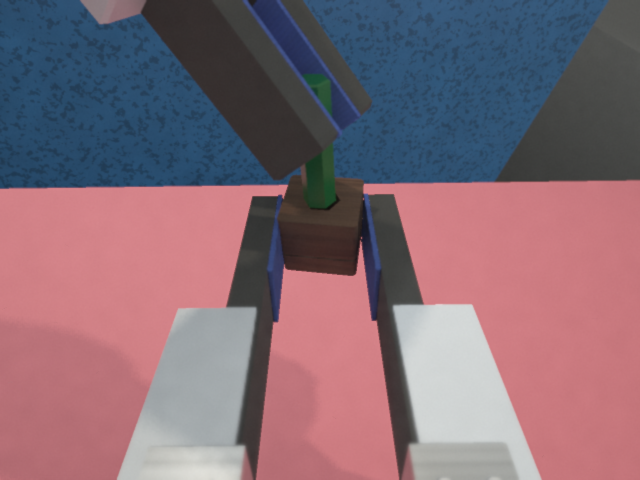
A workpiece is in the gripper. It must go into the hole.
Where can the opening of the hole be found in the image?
(322, 199)

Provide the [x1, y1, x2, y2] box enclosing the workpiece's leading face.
[306, 193, 333, 208]

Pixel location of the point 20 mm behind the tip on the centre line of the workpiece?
(315, 143)

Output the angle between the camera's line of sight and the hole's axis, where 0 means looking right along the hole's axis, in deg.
49

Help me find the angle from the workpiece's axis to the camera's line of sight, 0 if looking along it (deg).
55

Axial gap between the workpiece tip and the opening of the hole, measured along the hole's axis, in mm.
0.9 mm

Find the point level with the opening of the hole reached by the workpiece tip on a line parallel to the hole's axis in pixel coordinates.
(319, 202)

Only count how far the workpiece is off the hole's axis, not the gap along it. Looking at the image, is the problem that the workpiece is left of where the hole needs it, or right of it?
It's left of it.

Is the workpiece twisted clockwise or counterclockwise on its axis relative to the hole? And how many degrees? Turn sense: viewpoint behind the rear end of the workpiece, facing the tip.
0 degrees

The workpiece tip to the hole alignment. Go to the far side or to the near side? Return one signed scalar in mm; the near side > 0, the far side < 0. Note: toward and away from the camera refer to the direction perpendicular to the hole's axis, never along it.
-1.7

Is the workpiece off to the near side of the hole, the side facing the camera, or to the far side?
near

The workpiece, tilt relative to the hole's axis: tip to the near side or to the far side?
Near side

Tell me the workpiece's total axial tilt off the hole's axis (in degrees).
6
